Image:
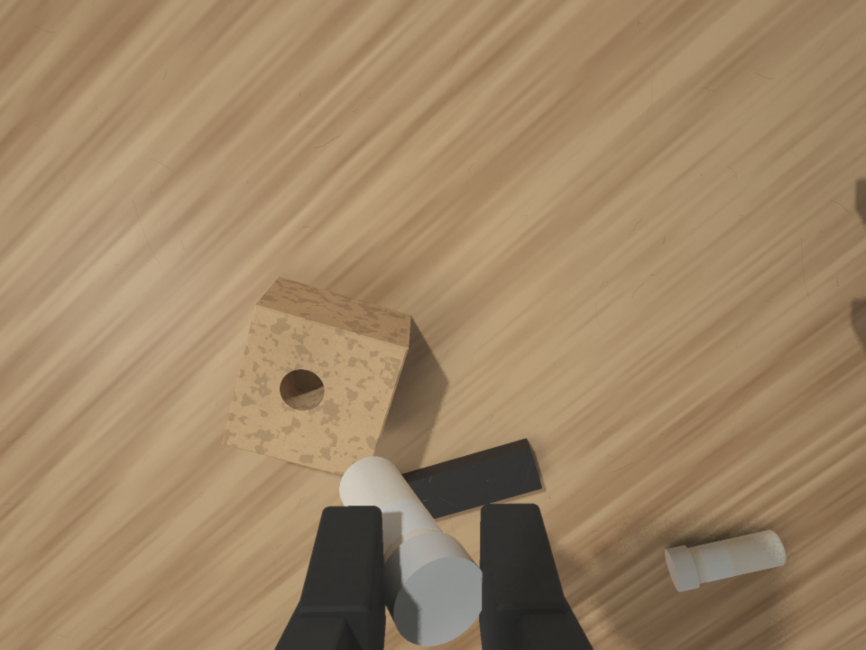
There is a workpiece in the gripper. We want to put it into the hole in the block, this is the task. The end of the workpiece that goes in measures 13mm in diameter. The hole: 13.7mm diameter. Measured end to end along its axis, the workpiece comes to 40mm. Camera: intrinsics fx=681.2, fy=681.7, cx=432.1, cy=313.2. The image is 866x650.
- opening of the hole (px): (302, 390)
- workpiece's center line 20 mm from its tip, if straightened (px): (359, 542)
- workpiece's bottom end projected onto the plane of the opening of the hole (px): (386, 366)
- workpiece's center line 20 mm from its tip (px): (399, 533)
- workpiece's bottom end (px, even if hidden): (368, 483)
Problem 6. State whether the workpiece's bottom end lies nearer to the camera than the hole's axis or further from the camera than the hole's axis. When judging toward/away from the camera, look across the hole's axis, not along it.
nearer
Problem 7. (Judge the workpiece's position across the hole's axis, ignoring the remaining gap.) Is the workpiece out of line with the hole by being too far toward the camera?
Yes
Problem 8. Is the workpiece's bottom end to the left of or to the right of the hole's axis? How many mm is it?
22 mm right
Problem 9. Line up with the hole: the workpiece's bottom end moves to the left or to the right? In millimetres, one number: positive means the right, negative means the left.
-22
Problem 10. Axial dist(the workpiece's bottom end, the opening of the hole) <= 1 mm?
no
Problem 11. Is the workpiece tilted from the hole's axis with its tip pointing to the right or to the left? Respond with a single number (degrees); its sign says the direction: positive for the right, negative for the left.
-19
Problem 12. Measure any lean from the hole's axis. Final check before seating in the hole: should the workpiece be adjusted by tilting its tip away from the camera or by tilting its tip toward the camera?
It should be adjusted by tilting its tip 9° toward the camera.
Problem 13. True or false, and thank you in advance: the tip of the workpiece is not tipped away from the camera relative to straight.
False
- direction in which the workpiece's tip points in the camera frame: [-0.36, -0.23, 0.90]
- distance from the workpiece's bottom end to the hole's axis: 27 mm
